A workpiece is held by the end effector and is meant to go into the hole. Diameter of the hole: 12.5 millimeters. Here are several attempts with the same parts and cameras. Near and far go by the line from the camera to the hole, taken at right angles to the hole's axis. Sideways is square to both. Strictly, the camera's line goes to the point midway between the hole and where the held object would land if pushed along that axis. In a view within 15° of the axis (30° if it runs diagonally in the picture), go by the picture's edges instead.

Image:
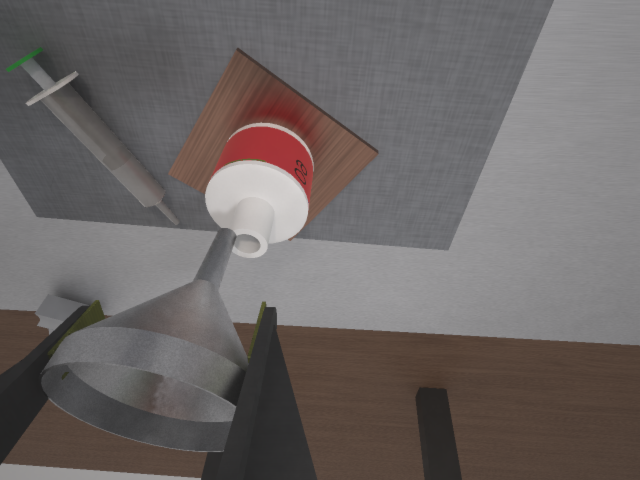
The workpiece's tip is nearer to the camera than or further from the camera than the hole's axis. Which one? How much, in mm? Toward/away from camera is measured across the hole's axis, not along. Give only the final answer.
Nearer, 3 mm

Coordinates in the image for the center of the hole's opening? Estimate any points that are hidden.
(246, 243)

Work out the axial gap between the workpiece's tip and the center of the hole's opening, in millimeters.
0 mm

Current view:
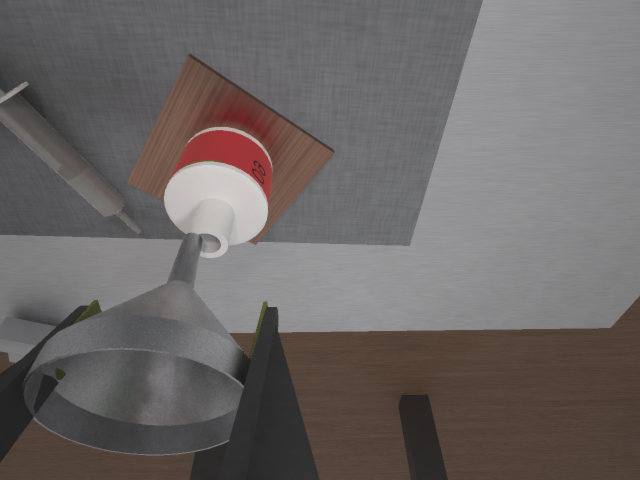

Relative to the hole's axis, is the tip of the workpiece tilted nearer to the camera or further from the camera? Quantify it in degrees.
Further, 3°

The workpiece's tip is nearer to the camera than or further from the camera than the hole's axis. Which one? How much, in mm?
Nearer, 1 mm

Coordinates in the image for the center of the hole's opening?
(207, 243)

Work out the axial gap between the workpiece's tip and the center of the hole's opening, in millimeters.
1 mm

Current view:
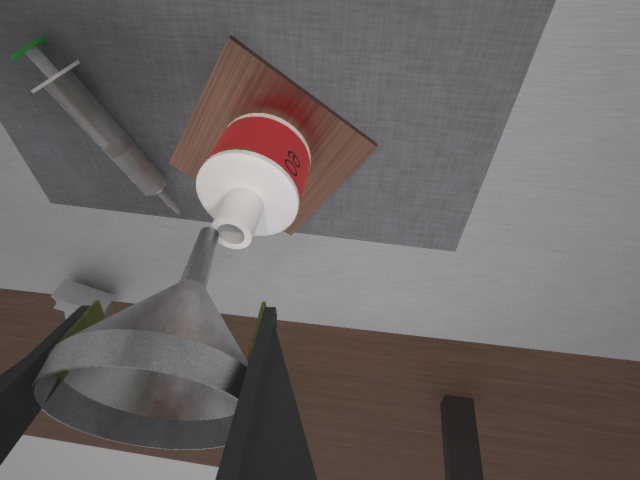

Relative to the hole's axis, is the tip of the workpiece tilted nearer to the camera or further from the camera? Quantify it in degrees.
Further, 3°

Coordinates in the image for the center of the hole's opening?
(231, 234)

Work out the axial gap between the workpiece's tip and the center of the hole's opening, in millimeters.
2 mm

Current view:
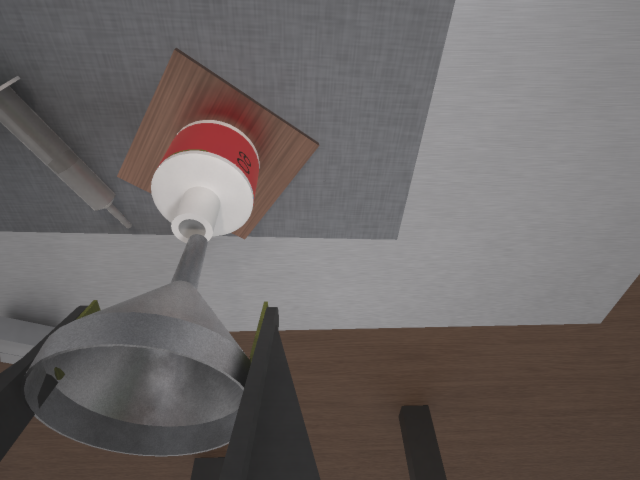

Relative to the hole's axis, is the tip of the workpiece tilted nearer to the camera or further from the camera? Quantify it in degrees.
Further, 2°

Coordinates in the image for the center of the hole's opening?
(192, 229)

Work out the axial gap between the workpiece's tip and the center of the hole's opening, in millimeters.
8 mm

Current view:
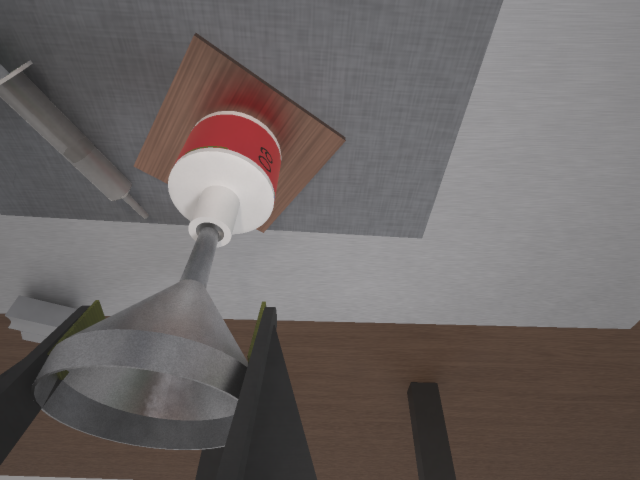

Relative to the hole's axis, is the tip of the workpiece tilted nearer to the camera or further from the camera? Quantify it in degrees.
0°

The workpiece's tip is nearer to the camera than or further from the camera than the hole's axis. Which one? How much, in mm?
0 mm

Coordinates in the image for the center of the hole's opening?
(210, 232)

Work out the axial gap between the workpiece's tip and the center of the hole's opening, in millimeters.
1 mm

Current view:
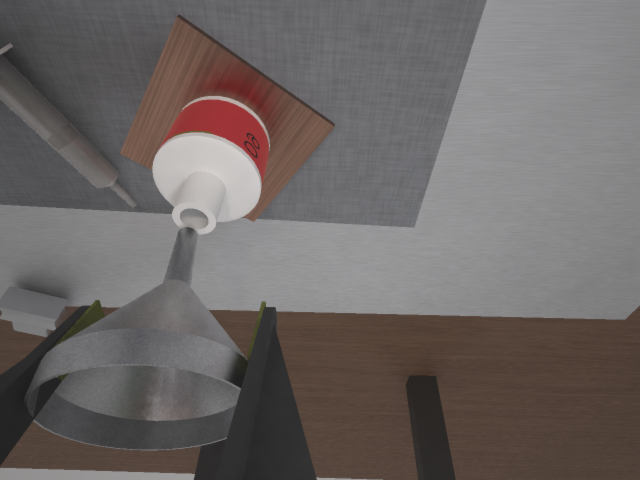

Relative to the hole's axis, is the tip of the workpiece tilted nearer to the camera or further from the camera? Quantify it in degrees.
Further, 4°

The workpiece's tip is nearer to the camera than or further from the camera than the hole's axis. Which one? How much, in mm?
Further, 7 mm

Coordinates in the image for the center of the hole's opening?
(194, 219)

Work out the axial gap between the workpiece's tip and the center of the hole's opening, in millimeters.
3 mm

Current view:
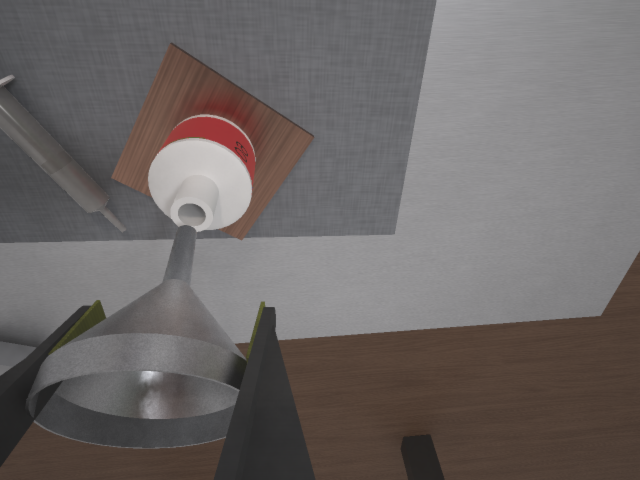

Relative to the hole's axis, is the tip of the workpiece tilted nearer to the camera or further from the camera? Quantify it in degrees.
Nearer, 10°

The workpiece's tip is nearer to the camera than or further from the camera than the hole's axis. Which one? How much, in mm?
Further, 2 mm

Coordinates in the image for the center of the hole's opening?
(191, 215)

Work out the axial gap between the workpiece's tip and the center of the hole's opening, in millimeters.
10 mm
